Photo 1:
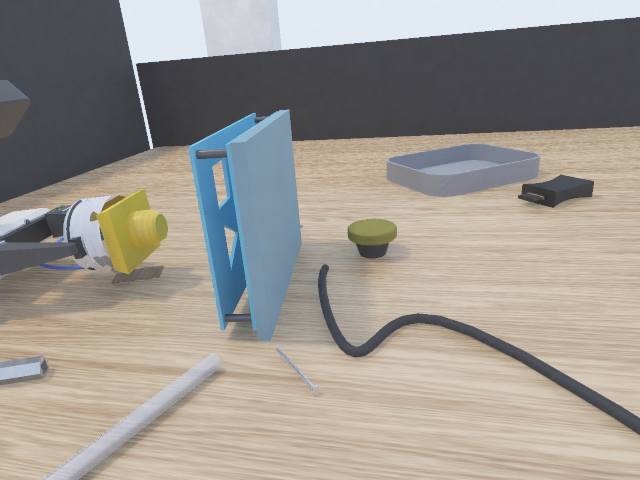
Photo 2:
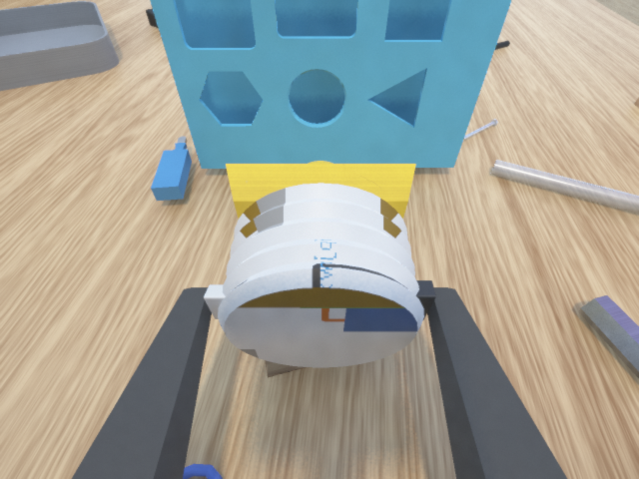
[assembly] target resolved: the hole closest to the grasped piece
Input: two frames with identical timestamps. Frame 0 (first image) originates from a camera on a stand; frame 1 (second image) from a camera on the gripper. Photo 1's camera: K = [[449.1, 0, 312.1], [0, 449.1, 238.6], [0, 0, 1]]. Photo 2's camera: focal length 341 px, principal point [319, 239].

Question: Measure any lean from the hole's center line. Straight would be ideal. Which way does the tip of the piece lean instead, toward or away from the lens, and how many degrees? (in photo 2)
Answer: Toward the lens, 4°
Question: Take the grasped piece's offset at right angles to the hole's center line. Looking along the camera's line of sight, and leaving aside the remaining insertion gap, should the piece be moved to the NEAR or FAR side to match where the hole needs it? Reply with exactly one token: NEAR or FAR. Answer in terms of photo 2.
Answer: NEAR
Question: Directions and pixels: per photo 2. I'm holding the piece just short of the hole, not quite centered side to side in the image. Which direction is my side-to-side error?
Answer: Rightward.
